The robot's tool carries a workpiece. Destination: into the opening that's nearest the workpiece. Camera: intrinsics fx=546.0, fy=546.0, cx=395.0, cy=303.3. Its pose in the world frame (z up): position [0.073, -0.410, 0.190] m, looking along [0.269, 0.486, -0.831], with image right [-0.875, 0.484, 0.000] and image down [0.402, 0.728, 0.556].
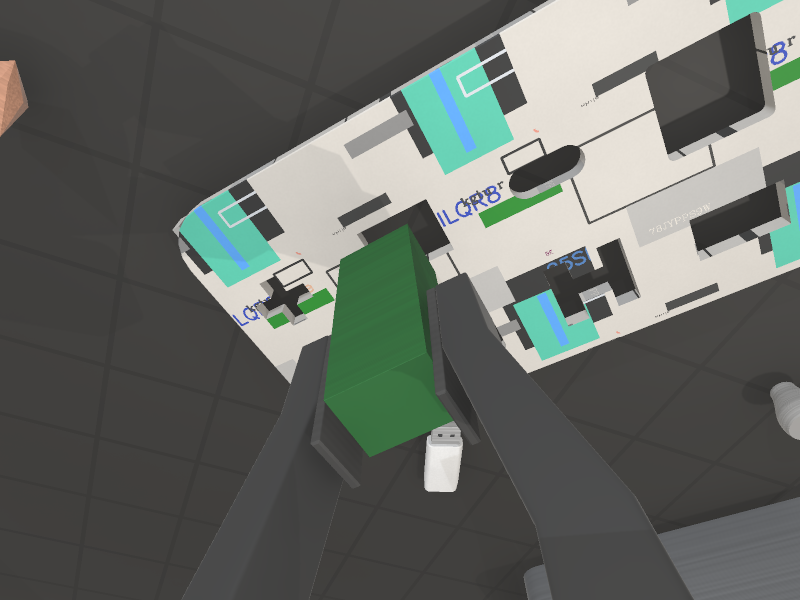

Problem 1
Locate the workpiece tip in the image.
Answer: (388, 265)

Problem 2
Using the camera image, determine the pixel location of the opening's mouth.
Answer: (405, 241)

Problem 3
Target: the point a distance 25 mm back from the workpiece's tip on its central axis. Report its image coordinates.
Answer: (390, 302)

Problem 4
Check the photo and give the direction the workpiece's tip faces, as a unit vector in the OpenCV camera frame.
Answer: [-0.04, -0.50, 0.87]

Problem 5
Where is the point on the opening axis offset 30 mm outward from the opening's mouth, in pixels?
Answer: (407, 286)

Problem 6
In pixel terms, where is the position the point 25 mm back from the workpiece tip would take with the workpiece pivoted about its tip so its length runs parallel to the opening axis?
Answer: (387, 307)

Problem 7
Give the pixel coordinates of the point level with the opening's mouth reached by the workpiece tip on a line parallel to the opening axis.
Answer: (388, 241)

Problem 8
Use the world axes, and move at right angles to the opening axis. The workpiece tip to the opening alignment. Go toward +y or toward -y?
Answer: +y

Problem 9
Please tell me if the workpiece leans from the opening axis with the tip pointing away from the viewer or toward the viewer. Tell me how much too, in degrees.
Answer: 4.0 degrees away

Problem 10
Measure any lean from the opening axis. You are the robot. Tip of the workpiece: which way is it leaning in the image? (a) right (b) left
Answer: b

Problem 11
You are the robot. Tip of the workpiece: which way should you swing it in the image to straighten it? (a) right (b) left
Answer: a

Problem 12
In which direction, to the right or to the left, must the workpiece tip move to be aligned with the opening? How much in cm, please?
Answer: 0.61 cm right

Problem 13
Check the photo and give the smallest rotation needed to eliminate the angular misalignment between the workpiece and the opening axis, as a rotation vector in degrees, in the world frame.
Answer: [-2, 4, 0]

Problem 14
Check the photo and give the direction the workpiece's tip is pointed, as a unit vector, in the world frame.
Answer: [0.07, 0.04, -1.00]
